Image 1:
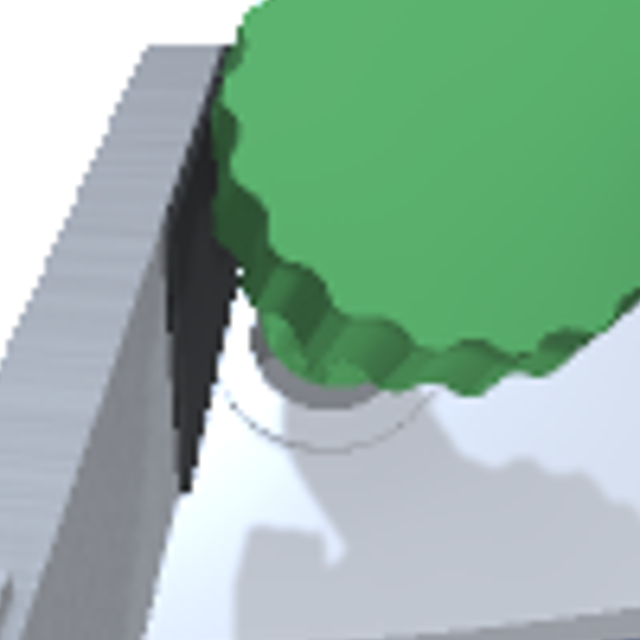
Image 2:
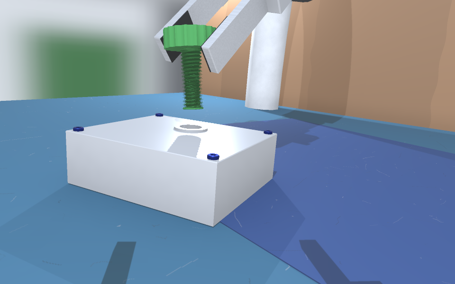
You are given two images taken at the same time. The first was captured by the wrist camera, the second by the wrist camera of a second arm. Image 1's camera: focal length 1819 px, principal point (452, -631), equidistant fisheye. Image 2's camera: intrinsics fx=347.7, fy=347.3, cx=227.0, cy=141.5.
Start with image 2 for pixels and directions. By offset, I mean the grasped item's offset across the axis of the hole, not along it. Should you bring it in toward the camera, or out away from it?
In toward the camera
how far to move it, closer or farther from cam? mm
closer, 1.3 mm
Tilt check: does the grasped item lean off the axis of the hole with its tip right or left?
right
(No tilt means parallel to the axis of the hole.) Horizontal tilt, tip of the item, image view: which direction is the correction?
Left
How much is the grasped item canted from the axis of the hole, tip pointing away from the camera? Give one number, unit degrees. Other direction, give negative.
-5
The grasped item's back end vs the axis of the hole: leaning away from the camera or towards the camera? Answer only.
away
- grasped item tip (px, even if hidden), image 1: (333, 319)
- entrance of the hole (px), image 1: (326, 339)
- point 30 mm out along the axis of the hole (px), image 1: (345, 252)
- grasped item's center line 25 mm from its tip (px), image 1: (384, 246)
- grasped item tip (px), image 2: (193, 109)
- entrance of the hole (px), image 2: (190, 126)
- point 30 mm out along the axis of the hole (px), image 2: (192, 86)
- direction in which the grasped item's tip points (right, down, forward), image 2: [0.02, 0.99, 0.15]
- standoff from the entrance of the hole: 13.2 mm
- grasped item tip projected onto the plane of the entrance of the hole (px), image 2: (192, 126)
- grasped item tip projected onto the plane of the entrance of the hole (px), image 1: (326, 354)
